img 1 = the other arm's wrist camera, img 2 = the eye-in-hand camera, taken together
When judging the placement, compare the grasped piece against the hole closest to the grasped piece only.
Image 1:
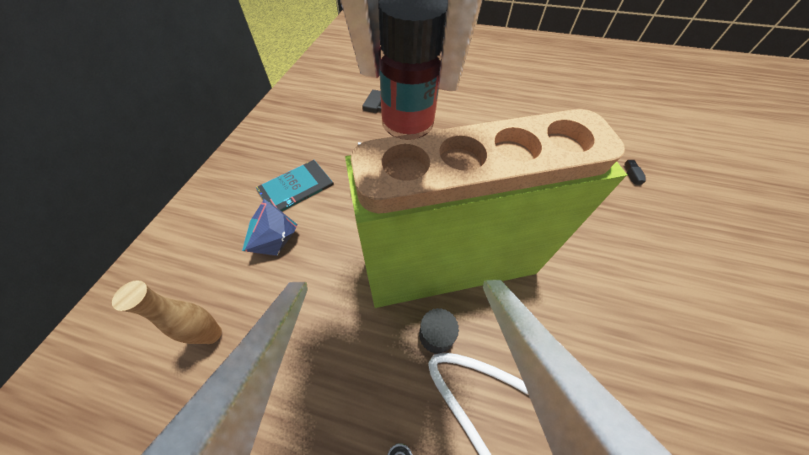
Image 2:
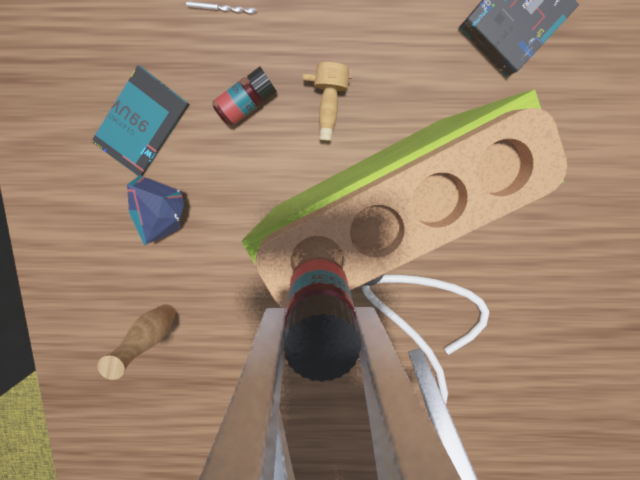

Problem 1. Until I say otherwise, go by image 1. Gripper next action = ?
It's lined up and straight, so slide it straight in.
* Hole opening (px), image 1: (405, 161)
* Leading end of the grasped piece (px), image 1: (407, 124)
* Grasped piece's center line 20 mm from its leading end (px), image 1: (409, 80)
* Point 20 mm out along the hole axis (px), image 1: (407, 129)
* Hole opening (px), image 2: (317, 261)
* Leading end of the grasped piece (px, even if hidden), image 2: (318, 281)
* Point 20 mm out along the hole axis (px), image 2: (318, 279)
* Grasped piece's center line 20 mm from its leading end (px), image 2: (319, 305)
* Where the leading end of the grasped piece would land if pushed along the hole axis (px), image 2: (317, 261)
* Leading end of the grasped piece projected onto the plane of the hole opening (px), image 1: (405, 161)
